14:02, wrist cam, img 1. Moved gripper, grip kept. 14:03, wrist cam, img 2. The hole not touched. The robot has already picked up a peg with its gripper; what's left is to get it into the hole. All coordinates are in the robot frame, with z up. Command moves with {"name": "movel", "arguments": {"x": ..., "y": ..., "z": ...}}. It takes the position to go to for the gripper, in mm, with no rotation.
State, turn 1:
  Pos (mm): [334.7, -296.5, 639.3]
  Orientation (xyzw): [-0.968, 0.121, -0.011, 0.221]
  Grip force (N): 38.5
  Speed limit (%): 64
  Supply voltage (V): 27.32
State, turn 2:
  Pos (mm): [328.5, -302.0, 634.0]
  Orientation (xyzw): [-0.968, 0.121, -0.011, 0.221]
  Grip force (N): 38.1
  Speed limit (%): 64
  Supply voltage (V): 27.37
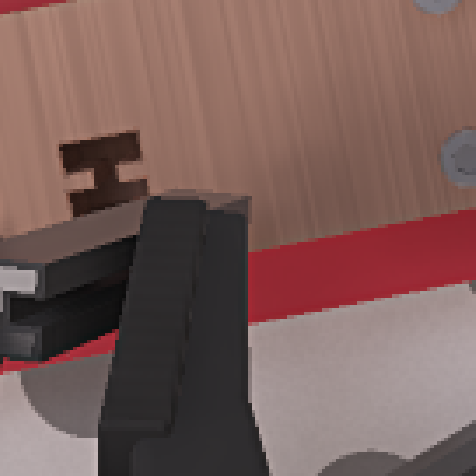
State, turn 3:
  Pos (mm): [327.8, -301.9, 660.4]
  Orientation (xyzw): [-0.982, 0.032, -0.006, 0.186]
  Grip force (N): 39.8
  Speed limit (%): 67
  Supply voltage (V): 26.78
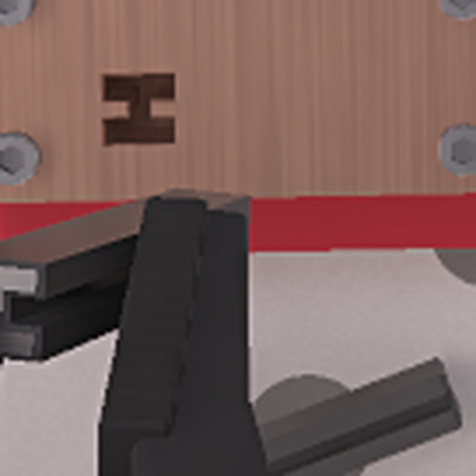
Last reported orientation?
[-0.982, 0.032, -0.006, 0.186]

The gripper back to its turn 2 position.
{"name": "movel", "arguments": {"x": 328.5, "y": -302.0, "z": 634.0}}

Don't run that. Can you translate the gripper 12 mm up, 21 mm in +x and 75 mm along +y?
{"name": "movel", "arguments": {"x": 348.8, "y": -226.9, "z": 672.4}}
